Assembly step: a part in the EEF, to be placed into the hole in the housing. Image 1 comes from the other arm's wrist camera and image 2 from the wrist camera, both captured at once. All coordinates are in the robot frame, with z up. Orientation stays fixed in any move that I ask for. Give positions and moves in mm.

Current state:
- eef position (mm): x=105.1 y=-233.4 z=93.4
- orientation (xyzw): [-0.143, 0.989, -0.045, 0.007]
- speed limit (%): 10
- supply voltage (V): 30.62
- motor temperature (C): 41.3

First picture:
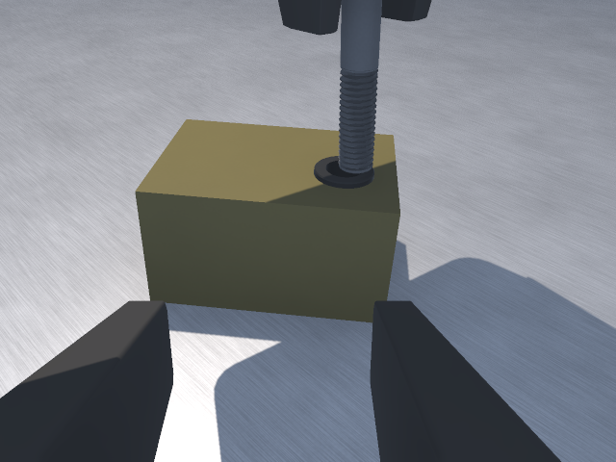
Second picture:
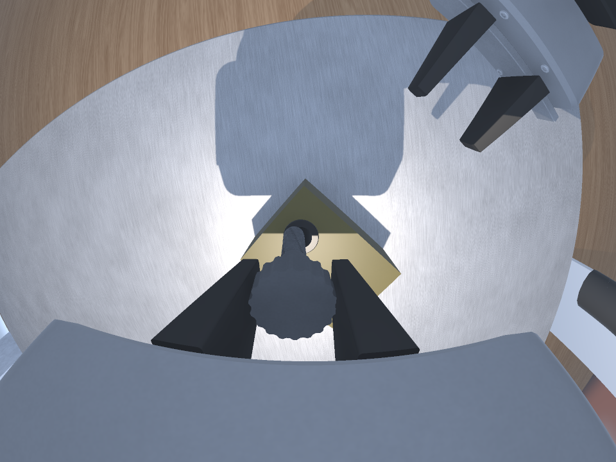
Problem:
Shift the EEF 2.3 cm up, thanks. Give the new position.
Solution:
x=105.1 y=-233.4 z=116.4
